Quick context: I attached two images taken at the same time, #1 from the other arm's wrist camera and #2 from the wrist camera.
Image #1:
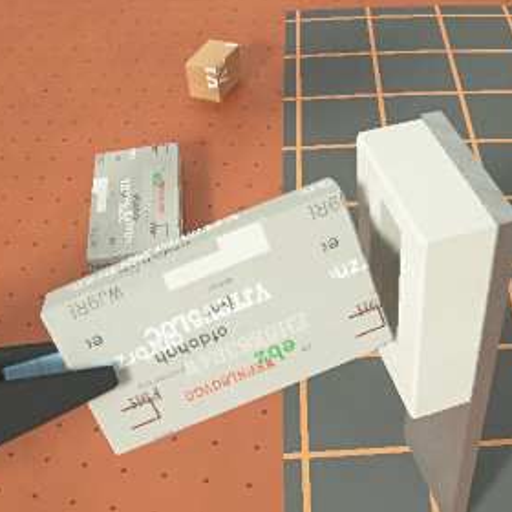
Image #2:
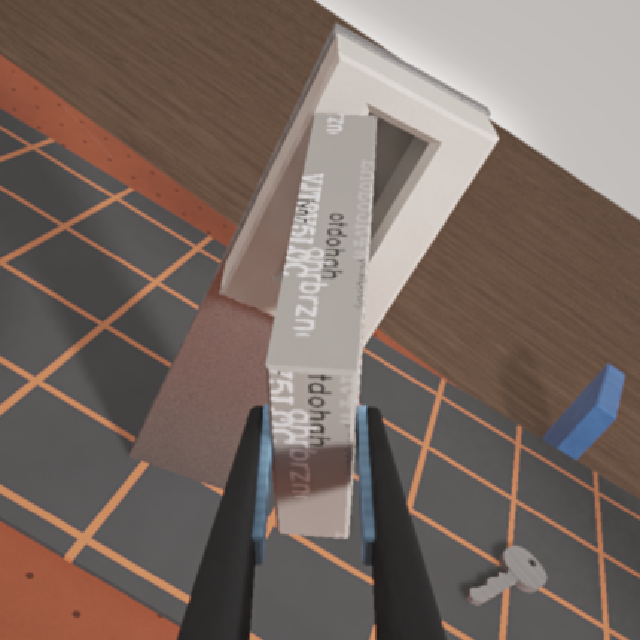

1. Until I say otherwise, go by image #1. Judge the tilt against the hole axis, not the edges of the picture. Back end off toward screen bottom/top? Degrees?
Toward screen bottom, 6°

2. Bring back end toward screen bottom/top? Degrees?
Toward screen top, 6°

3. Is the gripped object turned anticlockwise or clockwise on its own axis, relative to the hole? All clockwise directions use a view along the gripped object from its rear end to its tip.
Anticlockwise

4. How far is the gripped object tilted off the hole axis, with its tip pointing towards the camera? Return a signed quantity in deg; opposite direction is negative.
+8

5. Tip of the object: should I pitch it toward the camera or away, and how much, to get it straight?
Away, 8°
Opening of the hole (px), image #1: (384, 277)
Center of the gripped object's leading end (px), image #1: (363, 259)
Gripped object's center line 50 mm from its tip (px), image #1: (182, 333)
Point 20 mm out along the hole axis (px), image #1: (310, 298)
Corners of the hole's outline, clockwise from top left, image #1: (373, 189), (398, 232), (394, 356), (373, 314)
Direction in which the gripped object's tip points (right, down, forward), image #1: [0.92, -0.38, 0.10]
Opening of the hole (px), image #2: (352, 215)
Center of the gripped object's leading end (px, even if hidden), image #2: (343, 200)
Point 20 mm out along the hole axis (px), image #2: (354, 253)
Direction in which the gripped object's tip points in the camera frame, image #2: [0.08, -0.72, 0.69]
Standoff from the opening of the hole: 3.9 mm
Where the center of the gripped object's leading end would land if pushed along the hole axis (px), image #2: (343, 194)
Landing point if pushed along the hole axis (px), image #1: (378, 255)
